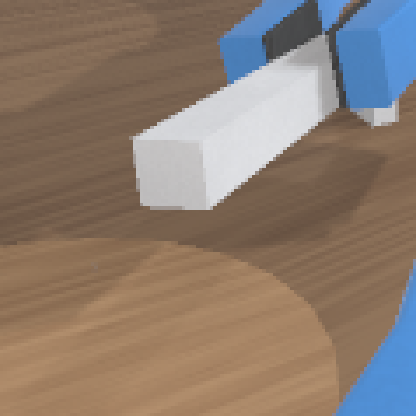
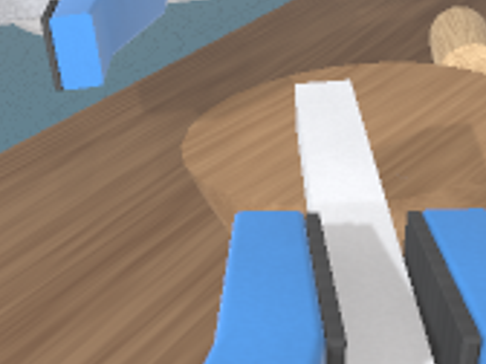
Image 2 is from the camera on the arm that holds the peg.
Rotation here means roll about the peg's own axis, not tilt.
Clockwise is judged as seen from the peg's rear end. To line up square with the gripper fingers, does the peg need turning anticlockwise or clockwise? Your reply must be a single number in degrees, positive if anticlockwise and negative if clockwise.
-4
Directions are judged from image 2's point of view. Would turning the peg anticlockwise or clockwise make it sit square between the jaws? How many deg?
4° clockwise
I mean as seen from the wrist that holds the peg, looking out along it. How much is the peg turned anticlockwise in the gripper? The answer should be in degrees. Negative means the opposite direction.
4
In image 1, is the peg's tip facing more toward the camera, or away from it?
toward
